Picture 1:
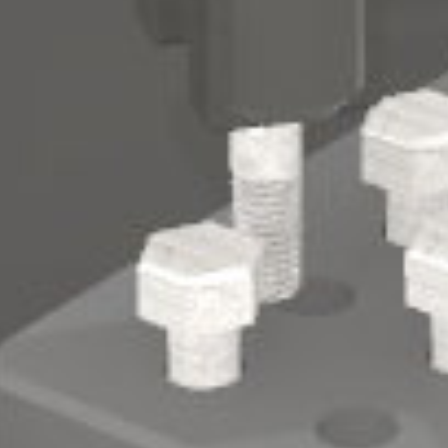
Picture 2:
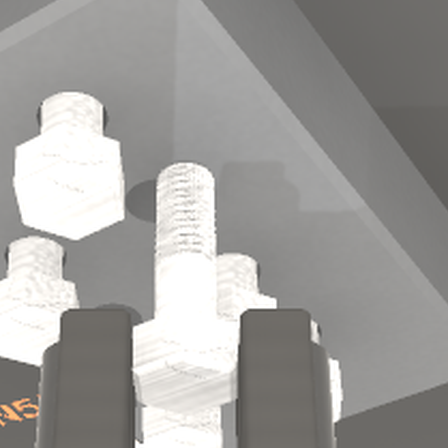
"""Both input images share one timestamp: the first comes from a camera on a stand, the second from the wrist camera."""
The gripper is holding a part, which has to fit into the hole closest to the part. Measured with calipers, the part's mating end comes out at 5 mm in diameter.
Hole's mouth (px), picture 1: (315, 296)
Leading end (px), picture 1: (266, 285)
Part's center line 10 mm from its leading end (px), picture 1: (266, 161)
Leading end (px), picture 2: (185, 180)
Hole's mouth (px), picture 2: (157, 201)
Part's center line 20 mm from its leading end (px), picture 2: (185, 381)
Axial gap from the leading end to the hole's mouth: 0.2 mm
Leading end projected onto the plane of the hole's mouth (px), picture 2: (185, 178)
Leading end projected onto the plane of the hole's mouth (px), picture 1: (267, 287)
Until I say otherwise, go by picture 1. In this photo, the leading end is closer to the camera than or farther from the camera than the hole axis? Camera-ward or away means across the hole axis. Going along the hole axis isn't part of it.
Farther
